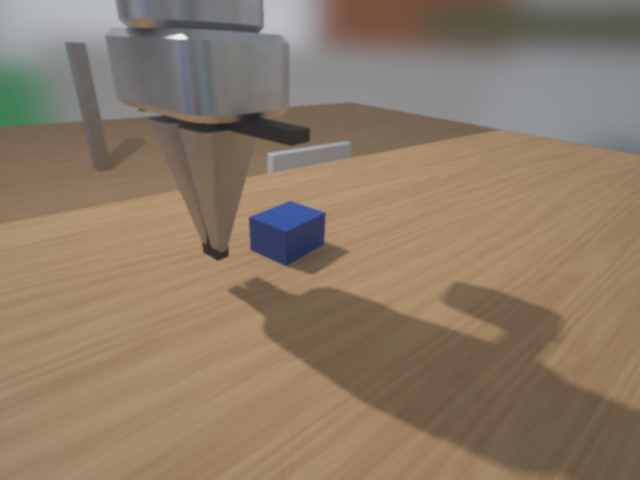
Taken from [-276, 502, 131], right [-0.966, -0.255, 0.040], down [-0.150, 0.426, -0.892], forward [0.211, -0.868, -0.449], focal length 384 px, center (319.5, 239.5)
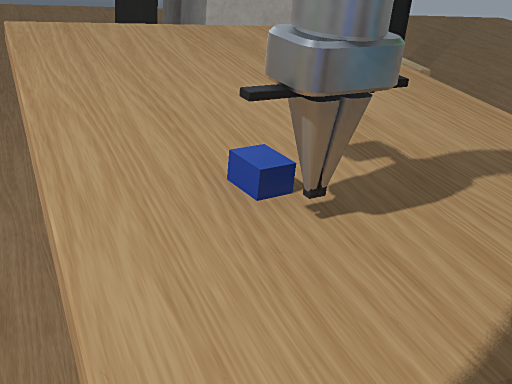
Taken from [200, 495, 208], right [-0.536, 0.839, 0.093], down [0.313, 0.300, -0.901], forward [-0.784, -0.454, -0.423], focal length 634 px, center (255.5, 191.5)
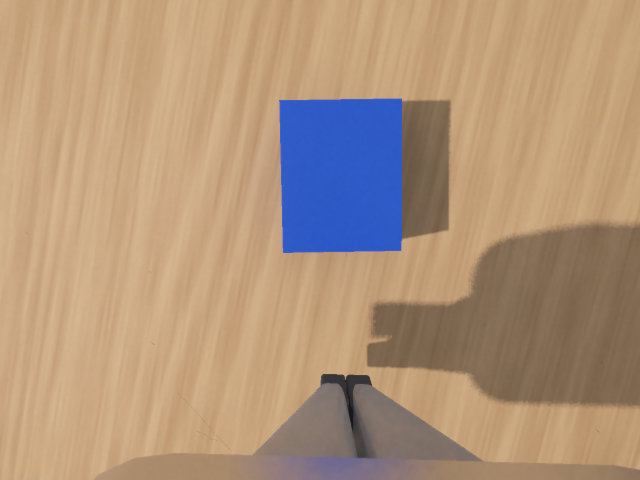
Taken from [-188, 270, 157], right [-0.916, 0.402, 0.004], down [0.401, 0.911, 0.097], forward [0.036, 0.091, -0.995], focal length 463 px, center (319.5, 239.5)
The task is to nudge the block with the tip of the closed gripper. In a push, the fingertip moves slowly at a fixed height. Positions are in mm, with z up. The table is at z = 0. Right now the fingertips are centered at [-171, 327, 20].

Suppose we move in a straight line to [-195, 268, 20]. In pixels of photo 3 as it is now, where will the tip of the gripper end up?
[340, 180]

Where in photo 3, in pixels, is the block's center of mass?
[339, 178]

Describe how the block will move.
It slides along with almost no turn.

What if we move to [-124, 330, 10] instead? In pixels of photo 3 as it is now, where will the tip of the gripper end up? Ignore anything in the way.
[217, 440]

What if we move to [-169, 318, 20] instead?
[324, 365]
